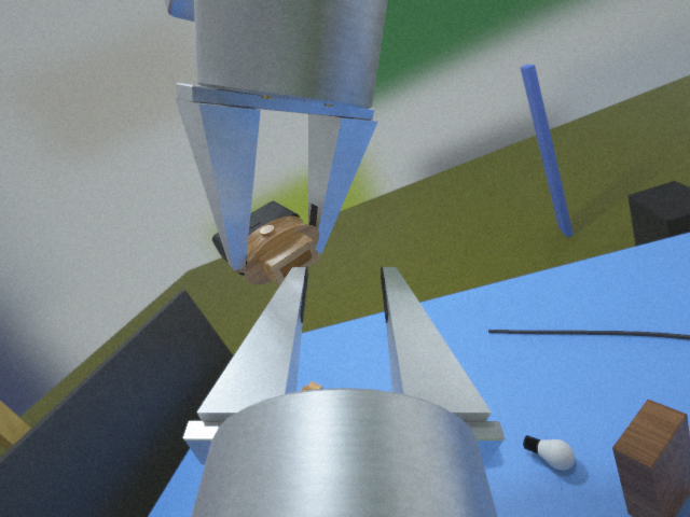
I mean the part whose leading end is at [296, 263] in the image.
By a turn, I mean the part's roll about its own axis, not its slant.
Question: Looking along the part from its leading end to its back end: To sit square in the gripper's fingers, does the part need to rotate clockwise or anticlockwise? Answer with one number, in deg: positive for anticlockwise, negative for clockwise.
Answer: -26
